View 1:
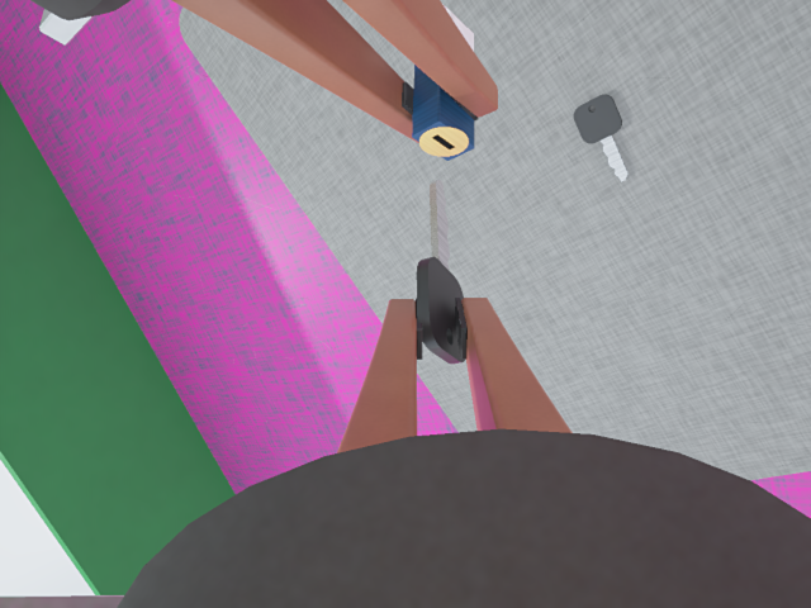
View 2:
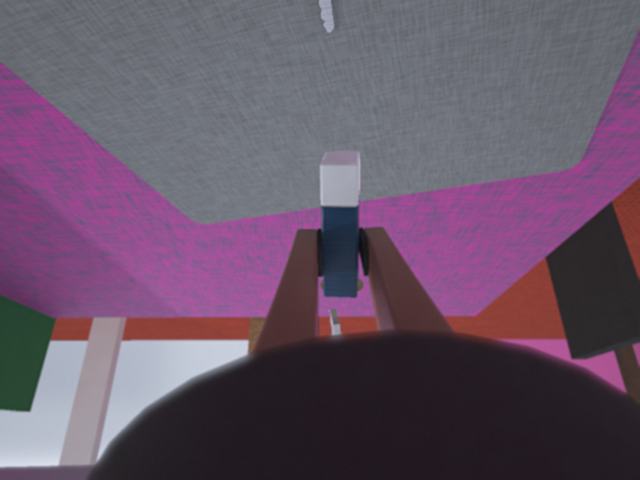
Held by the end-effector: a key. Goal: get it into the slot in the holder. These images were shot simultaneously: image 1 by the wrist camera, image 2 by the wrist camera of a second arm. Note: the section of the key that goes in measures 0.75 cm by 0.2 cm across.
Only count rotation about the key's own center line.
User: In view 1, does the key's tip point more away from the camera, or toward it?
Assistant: Away
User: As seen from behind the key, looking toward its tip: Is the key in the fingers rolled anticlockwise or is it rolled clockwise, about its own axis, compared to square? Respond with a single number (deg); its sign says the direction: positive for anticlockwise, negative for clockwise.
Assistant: 26
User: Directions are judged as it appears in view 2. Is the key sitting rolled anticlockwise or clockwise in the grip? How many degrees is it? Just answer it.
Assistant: 26 deg clockwise
